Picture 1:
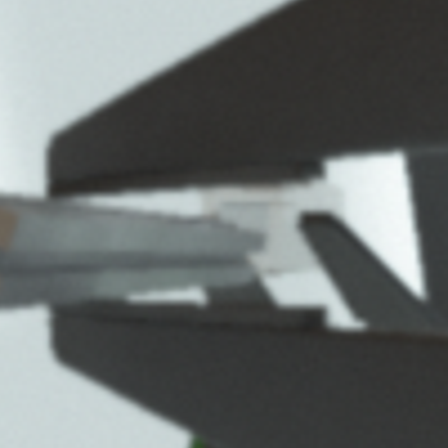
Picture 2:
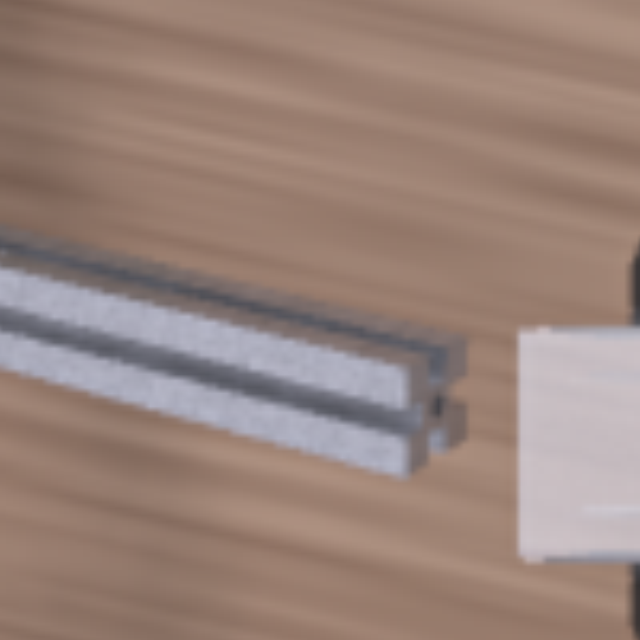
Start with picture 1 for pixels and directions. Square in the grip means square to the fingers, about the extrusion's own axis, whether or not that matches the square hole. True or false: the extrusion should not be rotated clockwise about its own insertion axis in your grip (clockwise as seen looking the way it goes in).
True

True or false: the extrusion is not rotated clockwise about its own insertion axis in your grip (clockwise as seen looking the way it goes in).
False

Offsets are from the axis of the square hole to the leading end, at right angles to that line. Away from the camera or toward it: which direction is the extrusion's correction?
Away from the camera.

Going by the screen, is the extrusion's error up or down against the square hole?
The error is down on the screen.

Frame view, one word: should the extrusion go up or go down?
up

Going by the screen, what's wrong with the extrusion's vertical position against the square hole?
It's low

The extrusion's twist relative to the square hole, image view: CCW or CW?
CW

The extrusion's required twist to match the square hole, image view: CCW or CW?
CCW

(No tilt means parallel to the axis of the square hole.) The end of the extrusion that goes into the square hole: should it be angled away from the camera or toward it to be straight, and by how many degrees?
Toward the camera, 13.2°
